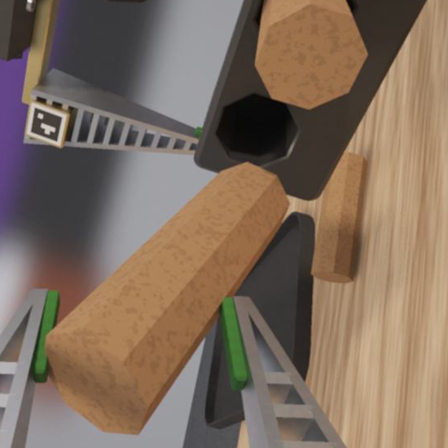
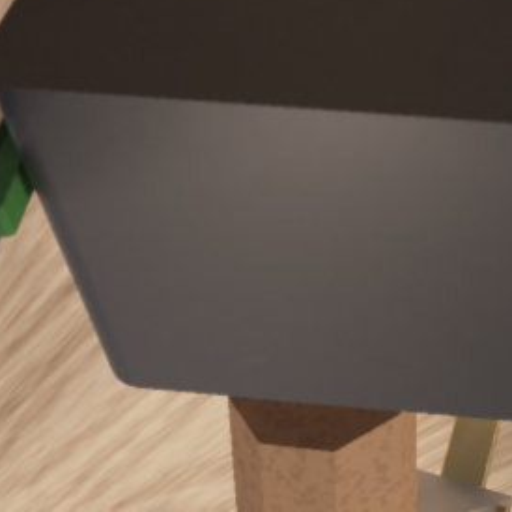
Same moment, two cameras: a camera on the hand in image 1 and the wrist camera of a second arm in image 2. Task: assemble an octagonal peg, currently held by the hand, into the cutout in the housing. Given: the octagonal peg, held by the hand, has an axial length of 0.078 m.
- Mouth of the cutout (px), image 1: [255, 132]
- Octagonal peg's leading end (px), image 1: [249, 199]
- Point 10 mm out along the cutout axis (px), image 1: [254, 146]
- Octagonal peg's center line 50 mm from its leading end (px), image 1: [167, 295]
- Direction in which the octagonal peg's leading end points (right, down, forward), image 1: [0.53, -0.42, 0.73]
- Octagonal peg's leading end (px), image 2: [323, 377]
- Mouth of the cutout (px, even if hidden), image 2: [346, 254]
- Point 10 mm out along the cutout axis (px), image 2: [355, 305]
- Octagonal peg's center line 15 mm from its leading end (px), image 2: [327, 469]
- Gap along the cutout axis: 30 mm
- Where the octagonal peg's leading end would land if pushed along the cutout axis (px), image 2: [293, 234]
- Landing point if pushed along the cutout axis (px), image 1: [254, 150]
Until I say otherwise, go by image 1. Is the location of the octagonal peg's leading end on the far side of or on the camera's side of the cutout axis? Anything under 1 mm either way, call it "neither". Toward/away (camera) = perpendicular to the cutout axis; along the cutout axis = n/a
Far side
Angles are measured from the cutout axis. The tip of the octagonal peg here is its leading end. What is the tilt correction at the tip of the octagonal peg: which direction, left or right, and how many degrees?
Left, 17.8°
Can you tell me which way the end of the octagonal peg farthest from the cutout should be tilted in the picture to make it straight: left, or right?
Right
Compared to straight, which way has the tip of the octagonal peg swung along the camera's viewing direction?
Away from the camera
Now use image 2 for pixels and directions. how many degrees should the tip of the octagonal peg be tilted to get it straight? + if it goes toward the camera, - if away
+17.3°
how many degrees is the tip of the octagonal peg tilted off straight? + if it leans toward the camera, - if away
-17.3°
